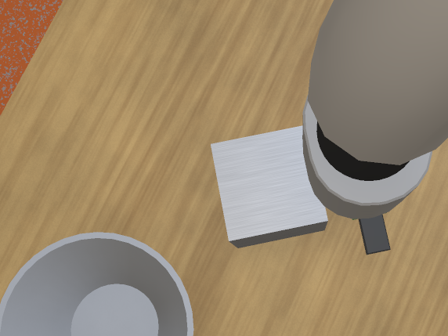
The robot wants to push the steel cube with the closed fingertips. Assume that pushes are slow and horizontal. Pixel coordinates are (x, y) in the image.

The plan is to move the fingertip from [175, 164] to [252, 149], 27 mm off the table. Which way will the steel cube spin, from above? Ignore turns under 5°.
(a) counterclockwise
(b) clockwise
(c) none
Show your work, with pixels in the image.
In the image, it goes mostly right.
The center of mass is at [270, 189].
The push's line passes above the center of mass.
Pushing right, above the center of mass, turns it clockwise.
Answer: b
